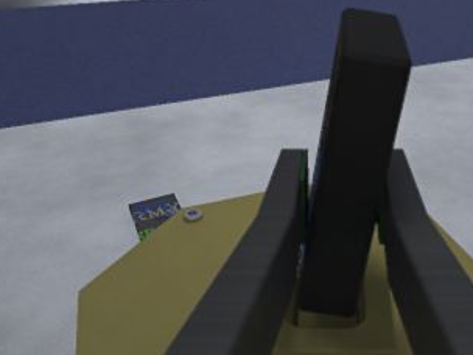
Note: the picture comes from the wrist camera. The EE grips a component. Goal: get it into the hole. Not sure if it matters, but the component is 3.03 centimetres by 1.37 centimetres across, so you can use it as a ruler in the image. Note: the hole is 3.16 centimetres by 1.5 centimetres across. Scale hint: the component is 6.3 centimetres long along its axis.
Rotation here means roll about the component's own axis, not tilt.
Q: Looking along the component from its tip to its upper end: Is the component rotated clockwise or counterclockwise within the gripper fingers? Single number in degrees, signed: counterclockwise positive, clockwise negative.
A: 0
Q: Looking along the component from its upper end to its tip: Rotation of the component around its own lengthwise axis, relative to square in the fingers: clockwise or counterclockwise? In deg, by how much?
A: 0°
